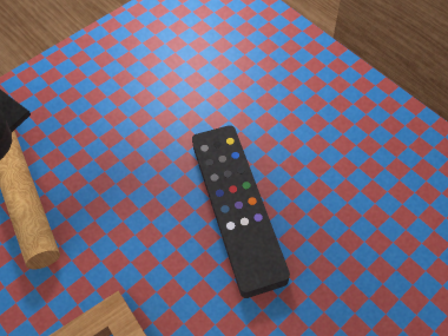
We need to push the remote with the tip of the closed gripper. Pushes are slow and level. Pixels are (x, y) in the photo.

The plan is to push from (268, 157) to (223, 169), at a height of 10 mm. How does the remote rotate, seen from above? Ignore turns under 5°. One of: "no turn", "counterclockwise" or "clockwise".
counterclockwise

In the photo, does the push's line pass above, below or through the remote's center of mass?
Above it

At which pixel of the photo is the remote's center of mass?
(237, 205)

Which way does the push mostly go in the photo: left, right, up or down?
left
